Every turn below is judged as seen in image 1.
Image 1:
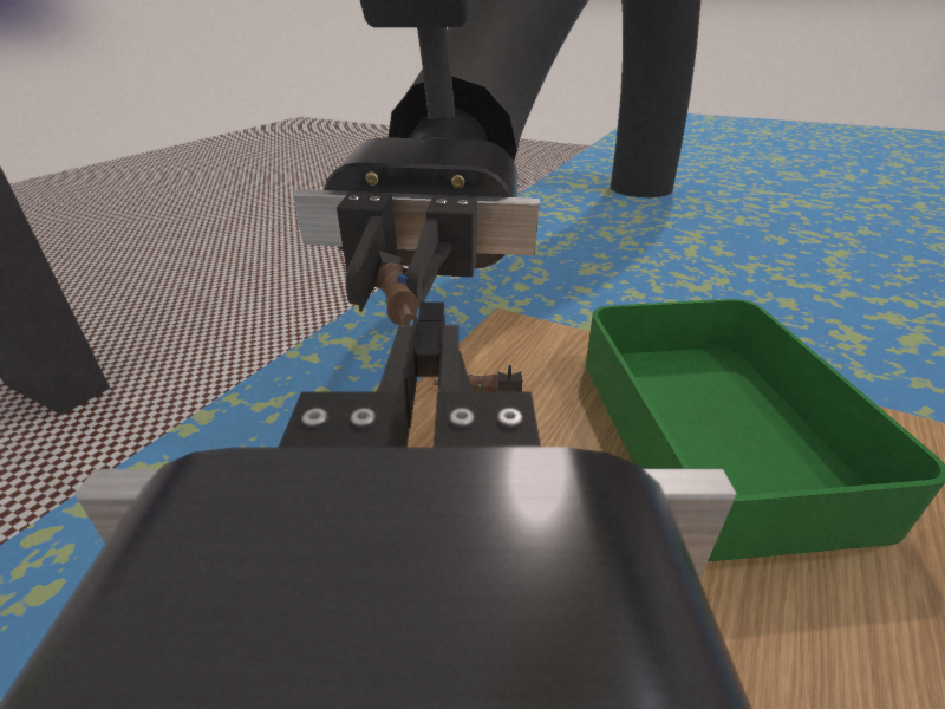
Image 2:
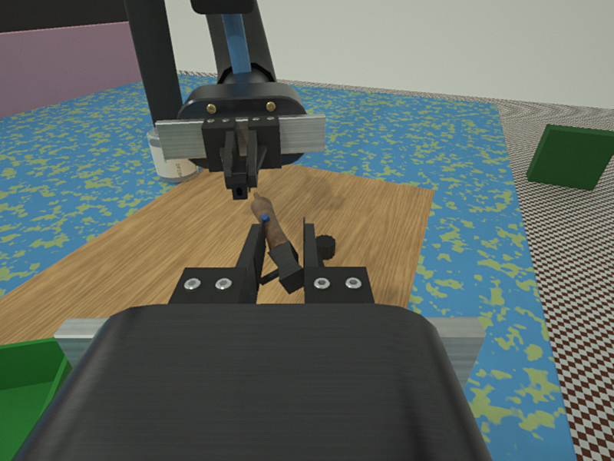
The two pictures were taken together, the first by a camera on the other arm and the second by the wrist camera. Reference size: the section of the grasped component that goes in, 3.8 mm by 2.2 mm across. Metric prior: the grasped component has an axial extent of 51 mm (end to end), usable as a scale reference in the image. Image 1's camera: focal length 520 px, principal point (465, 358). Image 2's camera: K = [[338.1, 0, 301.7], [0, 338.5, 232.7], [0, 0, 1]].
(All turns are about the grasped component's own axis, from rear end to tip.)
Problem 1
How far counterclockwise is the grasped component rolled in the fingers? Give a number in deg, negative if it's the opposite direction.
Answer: -20
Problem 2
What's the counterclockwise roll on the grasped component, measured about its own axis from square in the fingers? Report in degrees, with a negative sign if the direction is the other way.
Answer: -20
